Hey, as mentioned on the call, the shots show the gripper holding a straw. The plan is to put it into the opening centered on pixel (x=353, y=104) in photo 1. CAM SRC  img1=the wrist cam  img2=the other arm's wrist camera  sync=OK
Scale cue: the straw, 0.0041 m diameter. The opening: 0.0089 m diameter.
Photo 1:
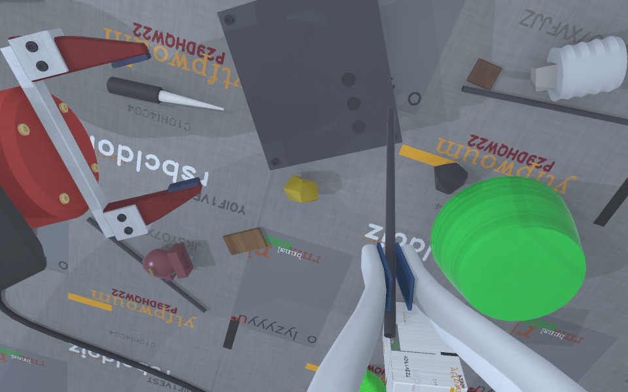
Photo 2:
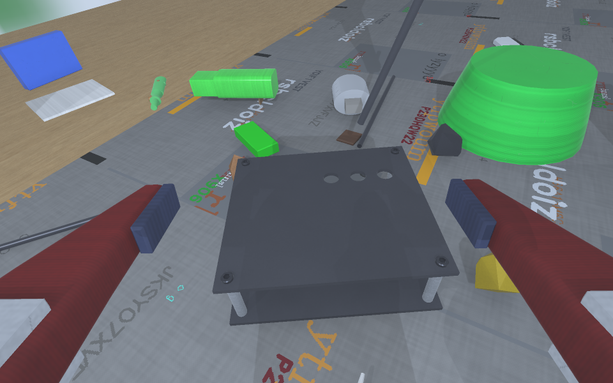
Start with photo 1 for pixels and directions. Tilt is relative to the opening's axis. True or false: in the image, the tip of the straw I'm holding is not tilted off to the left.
True
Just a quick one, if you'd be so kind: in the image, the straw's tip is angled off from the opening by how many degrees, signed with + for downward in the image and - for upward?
-19°
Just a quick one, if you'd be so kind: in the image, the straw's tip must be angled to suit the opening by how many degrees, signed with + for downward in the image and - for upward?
+19°
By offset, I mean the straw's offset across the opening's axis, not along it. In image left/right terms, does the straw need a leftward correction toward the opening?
Yes
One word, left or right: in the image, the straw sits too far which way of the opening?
right
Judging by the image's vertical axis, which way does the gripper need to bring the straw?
Down
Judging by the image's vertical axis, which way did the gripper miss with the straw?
Up
